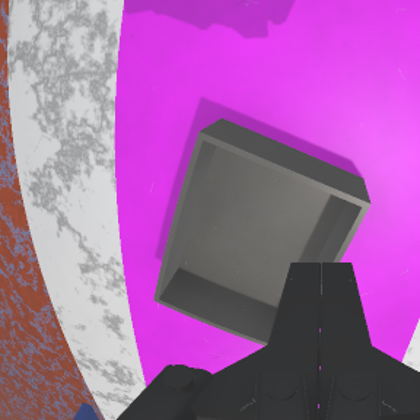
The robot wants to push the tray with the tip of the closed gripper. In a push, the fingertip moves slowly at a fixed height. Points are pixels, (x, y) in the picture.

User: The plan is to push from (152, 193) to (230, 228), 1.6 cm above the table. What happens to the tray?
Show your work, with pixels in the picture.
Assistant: In the picture, it goes mostly right.
The center of mass is at (255, 238).
The push's line passes through the center of mass.
Pushing right, through the center of mass, slides it with almost no turn.
Answer: It slides along with almost no turn.
